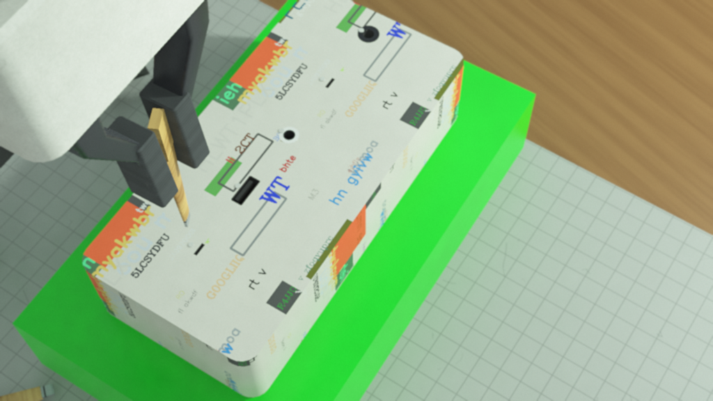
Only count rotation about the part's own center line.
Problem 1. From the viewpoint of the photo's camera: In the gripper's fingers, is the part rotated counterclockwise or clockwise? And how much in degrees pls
counterclockwise, 26°

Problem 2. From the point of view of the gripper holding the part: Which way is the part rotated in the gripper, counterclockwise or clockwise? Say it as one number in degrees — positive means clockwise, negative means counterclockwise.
-26
